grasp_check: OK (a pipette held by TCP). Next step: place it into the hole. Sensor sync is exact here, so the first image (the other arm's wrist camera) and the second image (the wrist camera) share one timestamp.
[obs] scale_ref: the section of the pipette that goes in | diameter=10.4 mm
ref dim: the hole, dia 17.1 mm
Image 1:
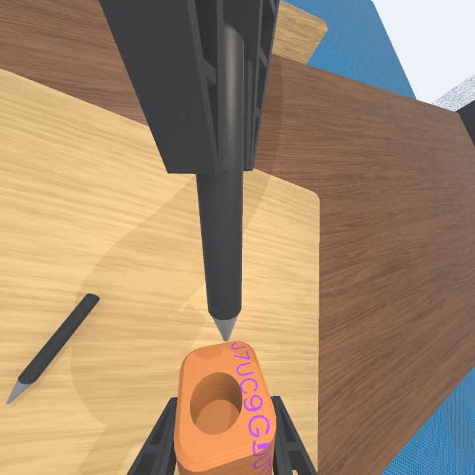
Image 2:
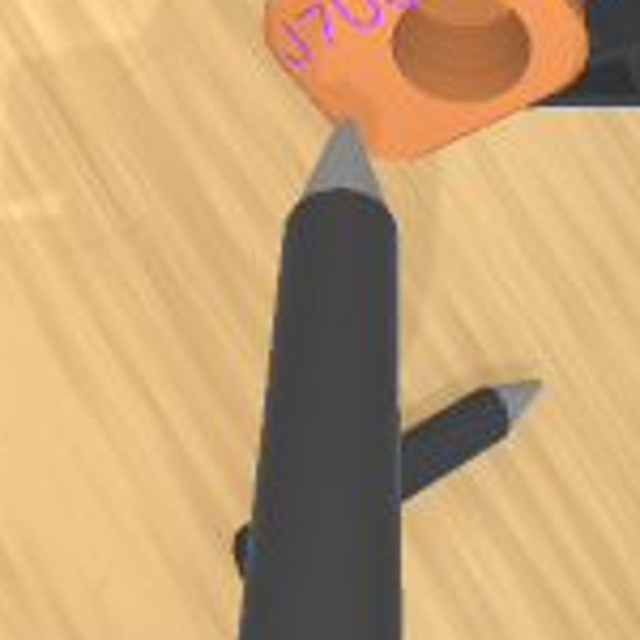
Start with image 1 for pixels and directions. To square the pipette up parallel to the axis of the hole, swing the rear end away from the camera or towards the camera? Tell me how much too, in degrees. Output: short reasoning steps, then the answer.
If it were straight, the pipette would be seen about 43° from end-on
It's seen about 37° from end-on
Its rear end leans 43 - 37 = 6° towards the camera, so its tip points away from the camera
So: 6° away
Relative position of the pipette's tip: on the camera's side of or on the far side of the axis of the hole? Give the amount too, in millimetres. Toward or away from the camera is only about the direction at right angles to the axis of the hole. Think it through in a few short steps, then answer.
Image 1: tip at (226, 339), hole at (216, 399)
Image 2: tip at (346, 124), hole at (460, 47)
Let g be the gap along the axis, d the offset away from image 1's camera, and s the offset to the right in image 1
s ≈ 4.3 mm
In image 1 it looks 16.1 mm out along the axis: 0.51 g + 0.86 d - 0.05 s = 16.1
In image 2 it looks -12.7 mm across the axis (right is positive): -0.85 d - 0.52 s = -12.7
Solving: g = 11.2 mm, d = 12.3 mm
So: 12.3 mm to the far side
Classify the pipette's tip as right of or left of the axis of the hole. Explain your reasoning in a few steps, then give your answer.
Tip at (226, 339), hole at (216, 399)
Gap along the axis ≈ 11.4 mm
Pushed straight in, it lands at (226, 361)
Its miss has a component of 12.0 px right
Scale that way ≈ 2.79 px/mm
Offset = 12.0 / 2.79 = 4.3 mm
So: right
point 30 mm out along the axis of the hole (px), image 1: (211, 325)
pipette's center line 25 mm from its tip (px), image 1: (224, 285)
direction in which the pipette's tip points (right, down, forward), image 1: [0.00, 0.92, 0.39]
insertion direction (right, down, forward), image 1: [0.01, 0.96, 0.30]
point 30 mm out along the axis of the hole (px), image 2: (451, 249)
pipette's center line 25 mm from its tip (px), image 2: (336, 307)
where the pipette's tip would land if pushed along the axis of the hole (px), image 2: (357, 58)
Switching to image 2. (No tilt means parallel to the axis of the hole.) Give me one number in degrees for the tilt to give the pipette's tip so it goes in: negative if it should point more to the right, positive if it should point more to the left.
-5°
